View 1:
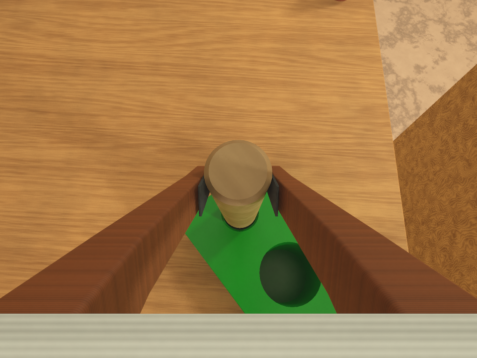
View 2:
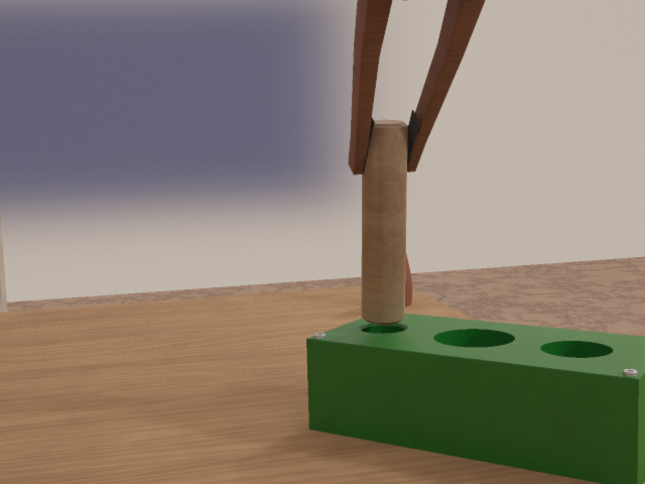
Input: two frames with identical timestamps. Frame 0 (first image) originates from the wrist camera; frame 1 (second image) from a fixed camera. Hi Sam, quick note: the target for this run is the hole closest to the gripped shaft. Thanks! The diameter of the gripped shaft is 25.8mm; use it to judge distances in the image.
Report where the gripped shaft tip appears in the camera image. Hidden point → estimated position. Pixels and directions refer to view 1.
[239, 211]
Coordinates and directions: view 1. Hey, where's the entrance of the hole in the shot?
[239, 212]
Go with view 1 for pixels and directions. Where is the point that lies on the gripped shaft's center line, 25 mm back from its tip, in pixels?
[239, 206]
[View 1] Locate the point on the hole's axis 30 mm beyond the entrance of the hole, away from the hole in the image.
[240, 202]
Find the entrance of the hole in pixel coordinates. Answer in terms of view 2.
[383, 327]
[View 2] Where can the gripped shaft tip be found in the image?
[382, 319]
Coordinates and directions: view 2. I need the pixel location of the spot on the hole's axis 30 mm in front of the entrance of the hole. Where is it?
[382, 278]
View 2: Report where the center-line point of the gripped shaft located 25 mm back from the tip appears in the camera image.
[383, 278]
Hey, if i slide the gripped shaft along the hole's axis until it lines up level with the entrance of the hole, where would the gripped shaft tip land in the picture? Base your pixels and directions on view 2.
[383, 327]
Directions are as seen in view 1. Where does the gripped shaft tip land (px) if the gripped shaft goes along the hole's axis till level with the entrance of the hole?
[239, 212]
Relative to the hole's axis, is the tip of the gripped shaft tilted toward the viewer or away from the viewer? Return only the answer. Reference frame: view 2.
away
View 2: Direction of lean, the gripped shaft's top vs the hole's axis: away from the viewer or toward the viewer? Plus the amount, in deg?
toward, 6.2°
